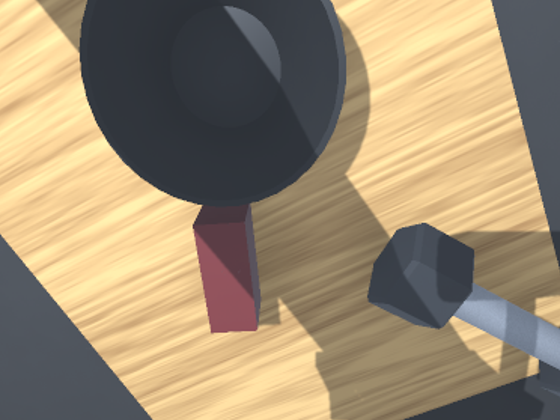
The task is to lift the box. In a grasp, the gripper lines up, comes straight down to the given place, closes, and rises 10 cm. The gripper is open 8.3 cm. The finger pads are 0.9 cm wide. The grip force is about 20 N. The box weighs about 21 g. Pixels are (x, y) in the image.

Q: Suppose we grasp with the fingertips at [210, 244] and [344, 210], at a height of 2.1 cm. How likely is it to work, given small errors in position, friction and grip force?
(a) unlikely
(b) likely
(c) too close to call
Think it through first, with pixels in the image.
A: Way in: a finger hits the box at [207, 266].
Answer: a
